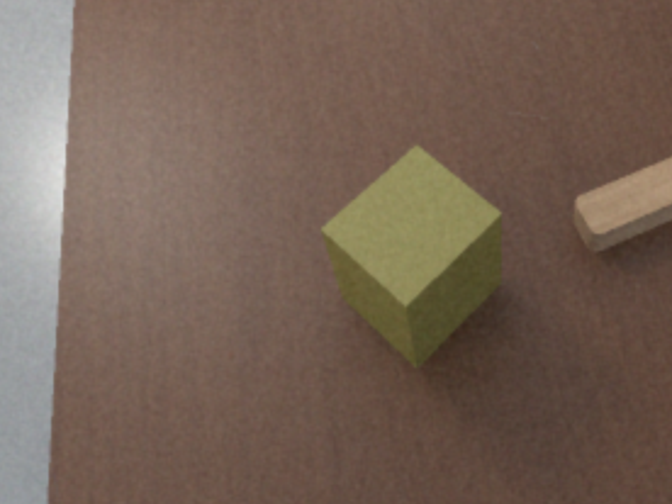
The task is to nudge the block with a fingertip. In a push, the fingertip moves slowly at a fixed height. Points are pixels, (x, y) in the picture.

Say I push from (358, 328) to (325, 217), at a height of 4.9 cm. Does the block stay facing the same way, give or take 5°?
No.
